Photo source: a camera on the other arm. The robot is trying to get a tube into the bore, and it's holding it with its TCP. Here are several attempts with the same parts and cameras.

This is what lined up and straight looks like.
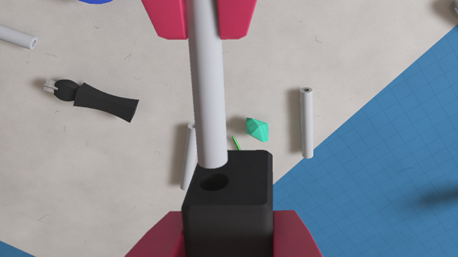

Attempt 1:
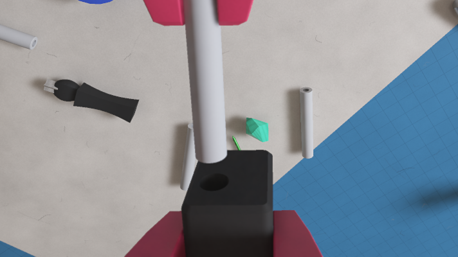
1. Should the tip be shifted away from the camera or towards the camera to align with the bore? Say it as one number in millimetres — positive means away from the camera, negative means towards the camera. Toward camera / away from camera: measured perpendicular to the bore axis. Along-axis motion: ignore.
4.6

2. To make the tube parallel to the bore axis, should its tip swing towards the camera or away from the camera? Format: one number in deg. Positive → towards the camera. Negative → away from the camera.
0

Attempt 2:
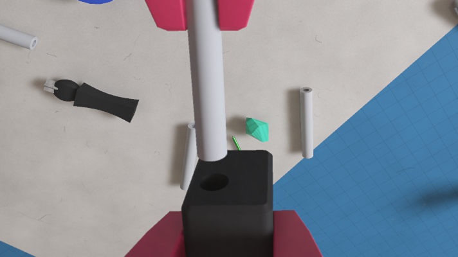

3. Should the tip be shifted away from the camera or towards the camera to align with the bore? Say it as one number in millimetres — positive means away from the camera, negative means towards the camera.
0.0

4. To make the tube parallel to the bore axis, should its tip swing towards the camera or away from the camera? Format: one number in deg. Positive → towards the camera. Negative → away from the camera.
0

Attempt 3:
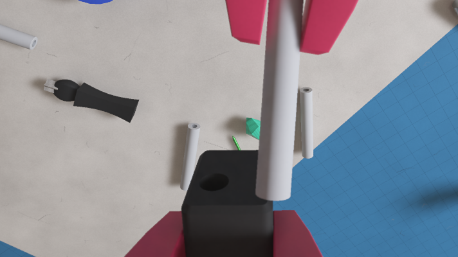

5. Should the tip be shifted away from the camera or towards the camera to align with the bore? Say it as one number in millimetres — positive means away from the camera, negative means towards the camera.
20.1

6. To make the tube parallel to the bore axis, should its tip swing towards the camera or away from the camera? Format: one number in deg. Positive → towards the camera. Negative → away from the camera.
-17

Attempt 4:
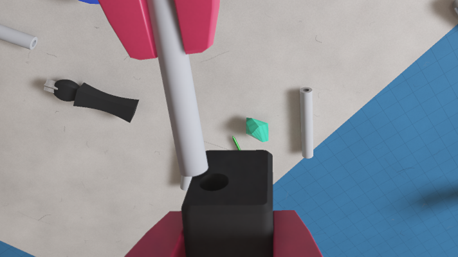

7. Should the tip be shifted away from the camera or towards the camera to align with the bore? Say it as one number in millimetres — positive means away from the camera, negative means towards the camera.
-7.1

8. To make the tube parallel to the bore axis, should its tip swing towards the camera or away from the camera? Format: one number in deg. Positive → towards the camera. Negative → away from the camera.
-7
